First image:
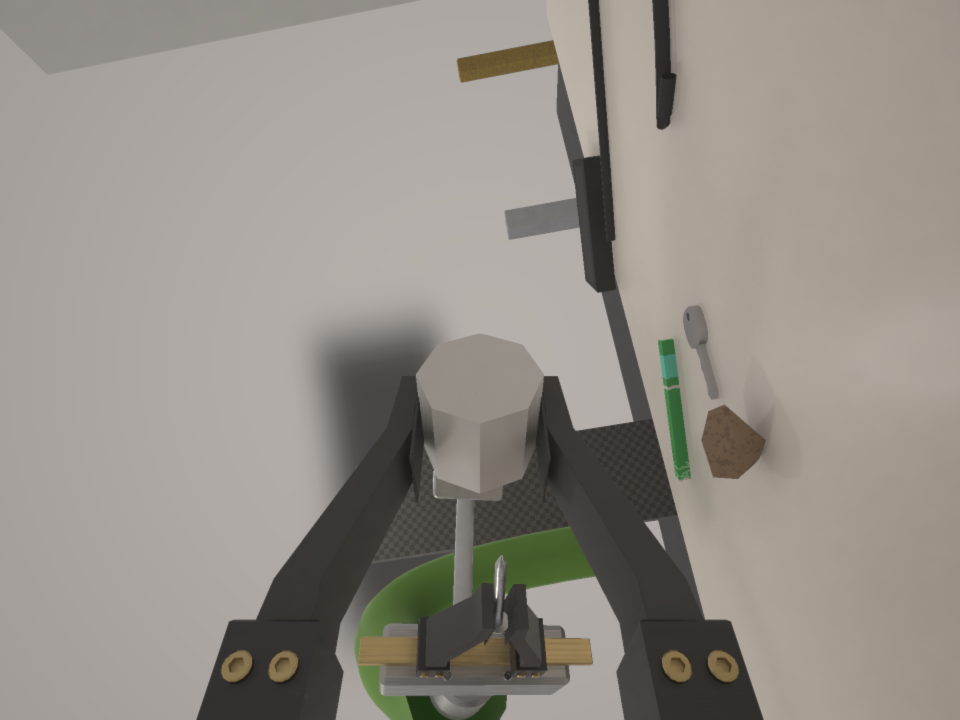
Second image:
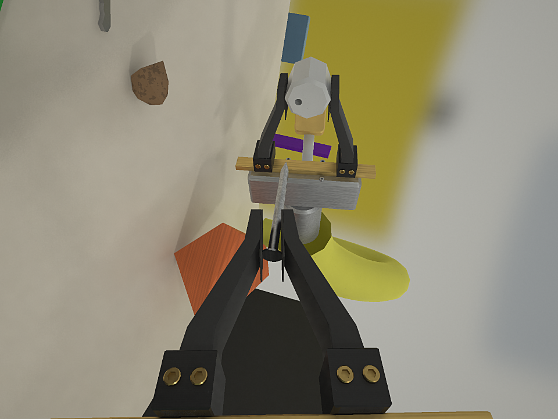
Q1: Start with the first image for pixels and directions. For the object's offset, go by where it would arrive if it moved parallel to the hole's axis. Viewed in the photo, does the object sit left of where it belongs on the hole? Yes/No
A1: No
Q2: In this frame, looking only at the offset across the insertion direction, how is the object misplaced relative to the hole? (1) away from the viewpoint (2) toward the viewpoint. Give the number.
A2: 1
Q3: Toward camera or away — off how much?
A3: 3 mm away from the camera.
